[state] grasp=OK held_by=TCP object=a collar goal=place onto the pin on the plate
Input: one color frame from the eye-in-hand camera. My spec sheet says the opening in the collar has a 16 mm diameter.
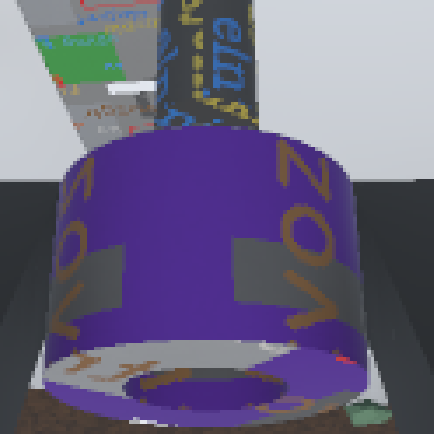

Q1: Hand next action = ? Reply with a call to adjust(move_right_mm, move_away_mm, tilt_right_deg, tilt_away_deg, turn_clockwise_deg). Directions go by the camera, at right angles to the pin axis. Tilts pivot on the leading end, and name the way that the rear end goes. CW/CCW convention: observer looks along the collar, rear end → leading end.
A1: adjust(0.0, 0.0, 0, 0, 0)
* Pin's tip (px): [206, 126]
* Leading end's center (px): [206, 202]
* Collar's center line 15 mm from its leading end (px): [206, 334]
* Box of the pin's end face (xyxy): [154, 96, 258, 153]
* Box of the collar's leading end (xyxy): [60, 123, 352, 261]
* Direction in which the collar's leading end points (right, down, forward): [0.00, -0.76, 0.65]
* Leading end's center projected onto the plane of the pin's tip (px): [206, 126]
